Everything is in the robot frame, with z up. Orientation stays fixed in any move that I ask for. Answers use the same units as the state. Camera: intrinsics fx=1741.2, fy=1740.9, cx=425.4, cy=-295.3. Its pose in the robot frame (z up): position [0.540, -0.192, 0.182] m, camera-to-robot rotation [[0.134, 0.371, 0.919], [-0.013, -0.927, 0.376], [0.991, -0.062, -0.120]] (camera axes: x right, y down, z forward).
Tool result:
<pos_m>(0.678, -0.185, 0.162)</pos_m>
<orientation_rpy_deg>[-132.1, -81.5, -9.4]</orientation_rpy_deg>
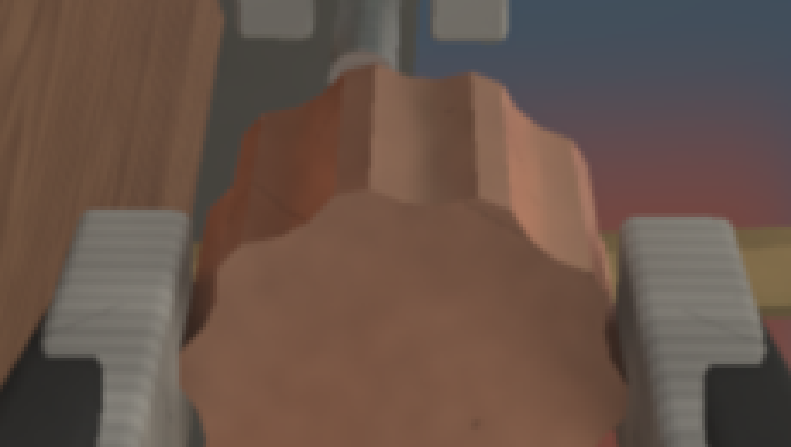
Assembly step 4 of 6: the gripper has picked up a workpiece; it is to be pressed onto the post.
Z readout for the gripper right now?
0.162
